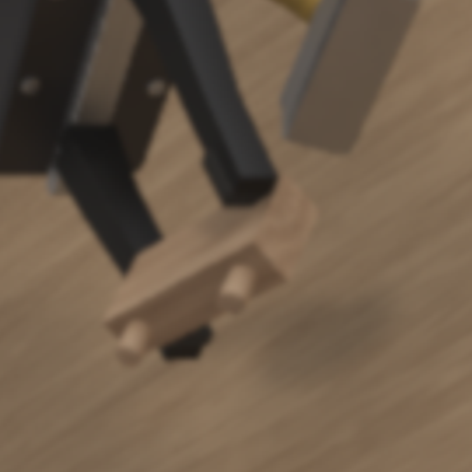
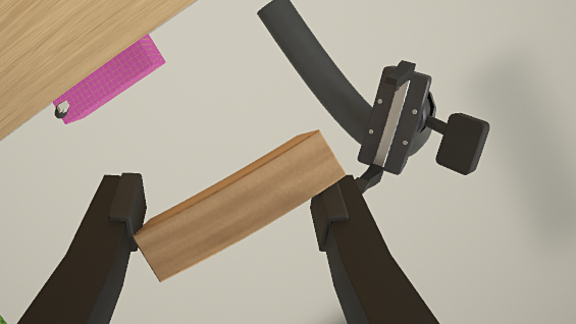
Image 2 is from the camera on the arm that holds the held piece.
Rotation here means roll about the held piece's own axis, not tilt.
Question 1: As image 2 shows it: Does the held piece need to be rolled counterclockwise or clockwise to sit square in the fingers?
clockwise
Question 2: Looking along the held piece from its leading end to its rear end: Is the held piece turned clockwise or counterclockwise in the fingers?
clockwise
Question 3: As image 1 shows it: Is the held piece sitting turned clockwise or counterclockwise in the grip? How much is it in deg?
clockwise, 30.2°
